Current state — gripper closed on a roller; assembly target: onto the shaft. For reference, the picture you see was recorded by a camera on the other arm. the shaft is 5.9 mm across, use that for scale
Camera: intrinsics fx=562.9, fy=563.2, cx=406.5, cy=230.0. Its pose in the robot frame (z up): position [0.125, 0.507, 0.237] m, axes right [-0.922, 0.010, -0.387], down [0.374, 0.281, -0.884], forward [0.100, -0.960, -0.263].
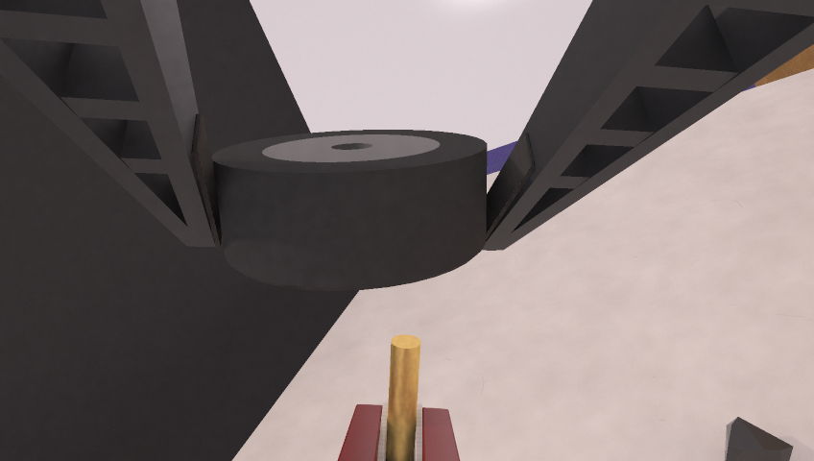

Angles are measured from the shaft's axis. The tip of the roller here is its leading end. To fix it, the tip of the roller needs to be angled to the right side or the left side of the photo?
It needs to be angled to the left side.

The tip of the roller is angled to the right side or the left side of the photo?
It is angled to the right side.

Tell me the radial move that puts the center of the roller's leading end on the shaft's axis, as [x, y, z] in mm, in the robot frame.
[-8.4, -10.4, -4.0]

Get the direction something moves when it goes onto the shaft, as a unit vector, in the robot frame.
[0.43, 0.00, -0.90]

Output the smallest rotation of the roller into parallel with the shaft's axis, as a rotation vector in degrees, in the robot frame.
[1, -5, 0]

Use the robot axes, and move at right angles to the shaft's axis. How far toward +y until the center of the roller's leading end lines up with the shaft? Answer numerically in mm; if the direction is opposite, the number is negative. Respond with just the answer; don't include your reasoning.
-10.4

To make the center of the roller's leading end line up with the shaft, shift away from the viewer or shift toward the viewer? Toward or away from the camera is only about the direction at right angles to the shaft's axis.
away

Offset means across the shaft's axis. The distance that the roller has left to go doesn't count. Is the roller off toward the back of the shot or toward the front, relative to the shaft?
Toward the front

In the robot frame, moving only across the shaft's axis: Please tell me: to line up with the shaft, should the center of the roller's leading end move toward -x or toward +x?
-x

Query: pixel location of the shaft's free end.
(406, 341)

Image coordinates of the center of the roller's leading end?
(357, 242)

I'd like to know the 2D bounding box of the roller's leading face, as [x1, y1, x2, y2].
[225, 209, 485, 292]

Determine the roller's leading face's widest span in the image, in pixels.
261 px

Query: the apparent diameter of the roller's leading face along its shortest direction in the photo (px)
82 px

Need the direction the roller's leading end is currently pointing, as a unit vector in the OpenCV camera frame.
[0.03, 0.96, 0.29]

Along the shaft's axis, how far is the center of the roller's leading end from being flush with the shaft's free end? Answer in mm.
23.3 mm

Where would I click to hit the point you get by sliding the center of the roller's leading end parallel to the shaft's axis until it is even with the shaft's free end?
(354, 366)
